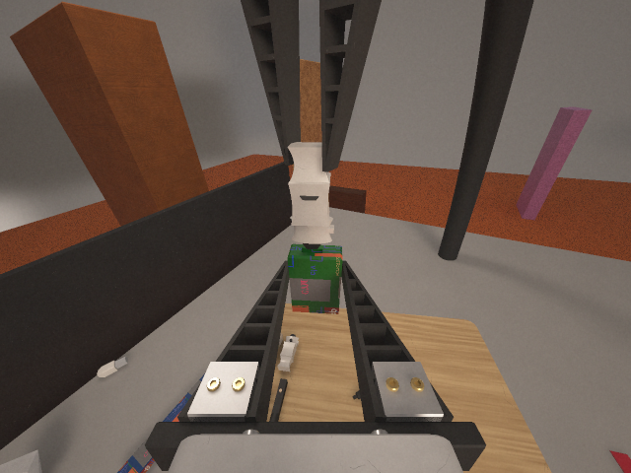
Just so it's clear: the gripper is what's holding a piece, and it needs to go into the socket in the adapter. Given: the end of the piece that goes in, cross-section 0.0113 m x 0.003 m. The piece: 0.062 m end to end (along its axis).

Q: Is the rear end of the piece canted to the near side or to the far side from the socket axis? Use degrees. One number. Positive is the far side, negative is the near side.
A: 0.0
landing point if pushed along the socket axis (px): (312, 250)
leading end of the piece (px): (312, 248)
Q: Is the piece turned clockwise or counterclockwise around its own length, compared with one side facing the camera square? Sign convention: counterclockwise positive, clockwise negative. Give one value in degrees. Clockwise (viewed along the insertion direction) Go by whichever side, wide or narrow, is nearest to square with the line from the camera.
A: -5.8
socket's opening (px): (312, 250)
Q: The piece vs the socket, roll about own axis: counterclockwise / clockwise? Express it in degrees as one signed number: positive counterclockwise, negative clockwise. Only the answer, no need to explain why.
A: 0.0
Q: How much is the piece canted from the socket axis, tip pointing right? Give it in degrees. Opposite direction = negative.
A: -0.1
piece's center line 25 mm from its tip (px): (311, 213)
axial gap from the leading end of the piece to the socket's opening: 0.14 cm
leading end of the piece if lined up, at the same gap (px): (312, 248)
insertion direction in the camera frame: [0.01, 0.85, 0.53]
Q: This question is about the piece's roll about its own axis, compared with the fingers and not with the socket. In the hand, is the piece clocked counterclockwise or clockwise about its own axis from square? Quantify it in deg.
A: 28.9 degrees counterclockwise
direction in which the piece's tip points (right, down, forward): [0.01, 0.85, 0.53]
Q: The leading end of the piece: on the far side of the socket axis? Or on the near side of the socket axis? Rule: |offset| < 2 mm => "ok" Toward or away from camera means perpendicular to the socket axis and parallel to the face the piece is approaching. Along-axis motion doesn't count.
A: ok
